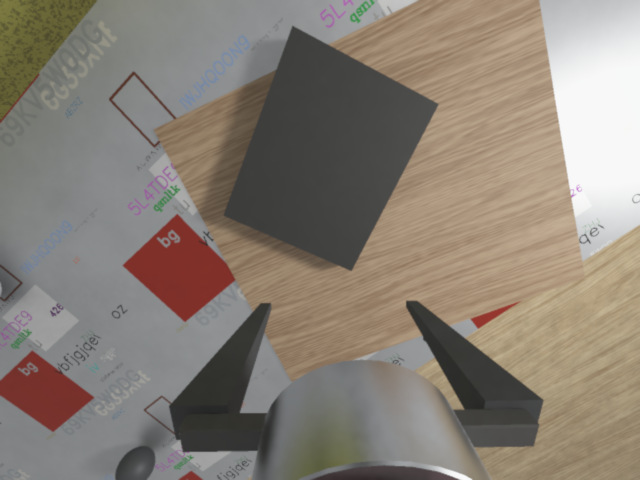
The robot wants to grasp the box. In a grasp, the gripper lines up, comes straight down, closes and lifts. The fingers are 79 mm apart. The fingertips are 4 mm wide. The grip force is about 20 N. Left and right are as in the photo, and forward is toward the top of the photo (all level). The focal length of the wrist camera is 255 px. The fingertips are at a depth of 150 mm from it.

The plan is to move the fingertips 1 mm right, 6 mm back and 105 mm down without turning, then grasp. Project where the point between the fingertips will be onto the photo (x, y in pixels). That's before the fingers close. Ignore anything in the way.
(331, 256)

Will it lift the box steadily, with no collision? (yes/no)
no

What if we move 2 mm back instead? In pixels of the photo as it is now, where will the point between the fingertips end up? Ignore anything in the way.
(338, 307)

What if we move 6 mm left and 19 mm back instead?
(328, 332)

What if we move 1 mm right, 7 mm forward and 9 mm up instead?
(341, 300)

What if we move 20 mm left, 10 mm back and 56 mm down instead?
(308, 280)

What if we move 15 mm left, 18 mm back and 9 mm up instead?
(313, 341)

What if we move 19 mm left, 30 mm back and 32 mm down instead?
(308, 319)

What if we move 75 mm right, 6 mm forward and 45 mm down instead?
(433, 267)

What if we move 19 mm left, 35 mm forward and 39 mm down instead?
(307, 230)
